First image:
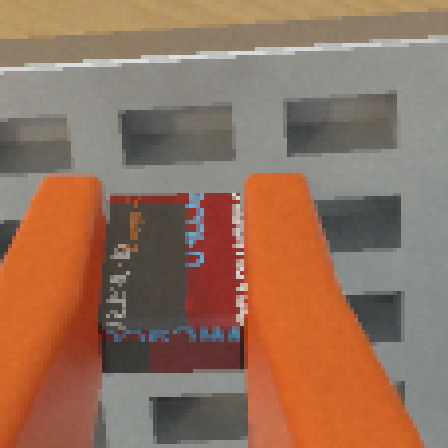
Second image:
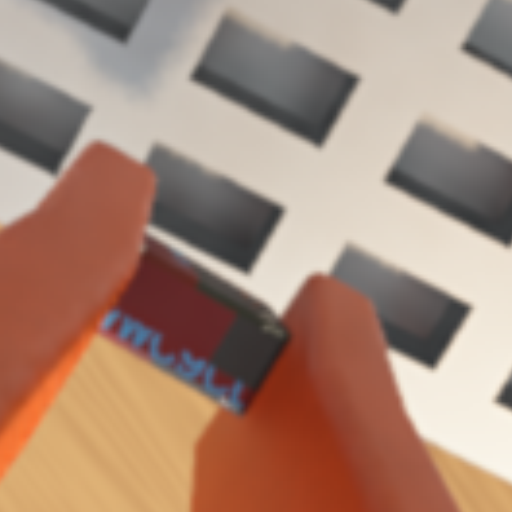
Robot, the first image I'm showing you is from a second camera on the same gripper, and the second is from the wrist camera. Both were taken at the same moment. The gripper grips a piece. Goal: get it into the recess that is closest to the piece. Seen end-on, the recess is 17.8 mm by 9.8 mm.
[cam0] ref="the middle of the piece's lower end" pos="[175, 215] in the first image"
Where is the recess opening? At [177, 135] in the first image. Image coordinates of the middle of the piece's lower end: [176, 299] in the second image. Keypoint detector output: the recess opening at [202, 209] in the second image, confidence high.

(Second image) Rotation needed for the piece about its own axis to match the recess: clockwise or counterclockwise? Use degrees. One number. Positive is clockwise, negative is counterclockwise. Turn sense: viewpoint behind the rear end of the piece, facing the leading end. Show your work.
Across its leading end, its midline runs from [158, 328] to [194, 269]
Matched to the recess, that would run from [160, 329] to [192, 268]
So it's rolled about 3° clockwise
So: -3
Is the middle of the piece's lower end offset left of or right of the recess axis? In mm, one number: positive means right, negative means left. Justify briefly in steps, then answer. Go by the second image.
Leading end at [176, 299], recess at [202, 209]
Gap along the axis ≈ 28.6 mm
Pushed straight in, it lands at [186, 221]
Its miss has a component of 14.4 px left
Scale that way ≈ 8.36 px/mm
Offset = 14.4 / 8.36 = 1.7 mm
So: -1.7
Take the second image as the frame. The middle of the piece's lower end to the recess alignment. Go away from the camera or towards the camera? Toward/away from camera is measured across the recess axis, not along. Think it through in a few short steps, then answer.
The second image: leading end at [176, 299], recess at [202, 209]
The first image: leading end at [175, 215], recess at [177, 135]
Let g be the gap along the axis, d the offset away from the second image's camera, and s the offset to the right in the second image
s ≈ -1.7 mm
In the second image it looks 9.6 mm out along the axis: 0.28 g + 0.96 d + 0.01 s = 9.6
In the first image it looks 10.5 mm out along the axis: 0.44 g - 0.78 d + 0.45 s = 10.5
Solving: g = 28.6 mm, d = 1.7 mm
So: Towards
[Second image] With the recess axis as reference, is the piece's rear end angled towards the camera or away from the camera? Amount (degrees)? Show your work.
Leading end at [176, 299]
20 mm back along its center line: [188, 327]
If it were straight, that would be at [167, 368]
The difference has a component of 40.7 px towards the camera
At about 10.01 px/mm, that's 40.7 / 10.01 = 4.1 mm
Its rear end leans asin(4.1 / 20) = 12° that way, so its leading end points away from the camera
So: 12° towards
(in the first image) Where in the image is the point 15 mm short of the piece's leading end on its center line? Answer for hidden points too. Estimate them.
[174, 299]
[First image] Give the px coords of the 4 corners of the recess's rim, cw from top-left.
[118, 111], [231, 103], [235, 160], [124, 167]
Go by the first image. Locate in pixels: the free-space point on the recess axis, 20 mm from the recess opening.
[172, 198]
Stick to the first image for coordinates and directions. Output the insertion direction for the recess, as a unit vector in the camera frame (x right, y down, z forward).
[-0.01, -0.31, 0.95]
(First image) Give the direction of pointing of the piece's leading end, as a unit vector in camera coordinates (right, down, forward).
[-0.02, -0.51, 0.86]
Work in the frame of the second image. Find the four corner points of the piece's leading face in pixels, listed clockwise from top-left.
[131, 231], [256, 306], [220, 365], [95, 291]
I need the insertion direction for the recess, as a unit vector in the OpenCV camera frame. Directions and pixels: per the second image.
[0.00, -0.32, 0.95]
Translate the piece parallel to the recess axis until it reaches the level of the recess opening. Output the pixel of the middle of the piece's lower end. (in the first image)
[182, 122]
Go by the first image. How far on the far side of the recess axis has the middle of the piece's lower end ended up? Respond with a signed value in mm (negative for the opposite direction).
-2.4
